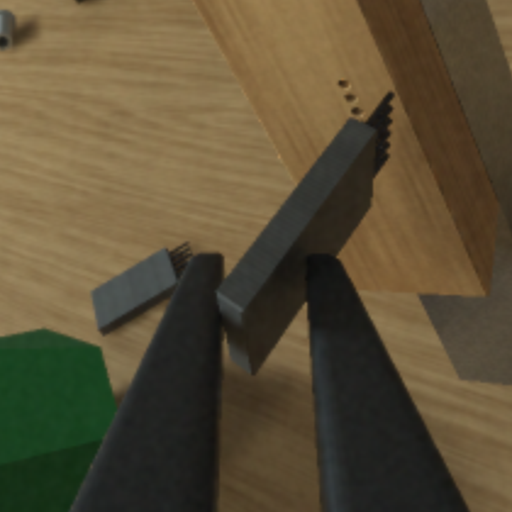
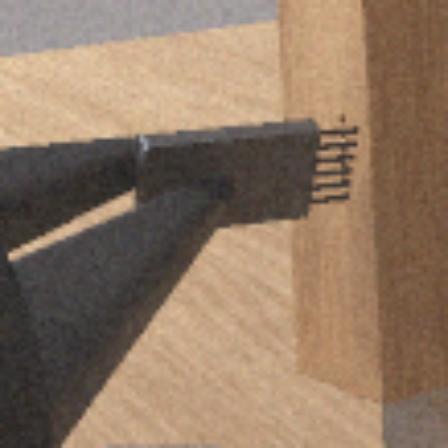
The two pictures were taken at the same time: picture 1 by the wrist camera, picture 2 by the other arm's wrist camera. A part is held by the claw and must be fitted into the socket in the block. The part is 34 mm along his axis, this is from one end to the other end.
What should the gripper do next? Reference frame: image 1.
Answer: Swing the part's back end 17 degrees to the right and 7 degrees nearer to the camera, pivoting on its tip. Turn it 23 degrees anticlockwise, as seen from its back end. Move the part 3.7 mm to the left and 2.2 mm further from the camera. Then guide it straight in.
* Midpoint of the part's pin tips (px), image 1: [388, 125]
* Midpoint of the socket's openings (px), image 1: [360, 119]
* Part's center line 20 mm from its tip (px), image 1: [306, 238]
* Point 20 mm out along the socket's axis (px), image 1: [326, 238]
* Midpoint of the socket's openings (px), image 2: [343, 158]
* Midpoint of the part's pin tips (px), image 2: [353, 163]
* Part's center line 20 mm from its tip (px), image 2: [230, 177]
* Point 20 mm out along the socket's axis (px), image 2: [243, 184]
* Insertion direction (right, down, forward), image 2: [0.74, -0.09, 0.67]
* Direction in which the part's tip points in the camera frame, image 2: [0.92, -0.04, 0.40]
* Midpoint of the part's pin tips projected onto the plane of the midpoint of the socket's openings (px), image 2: [361, 161]
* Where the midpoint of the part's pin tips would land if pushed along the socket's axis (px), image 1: [391, 115]
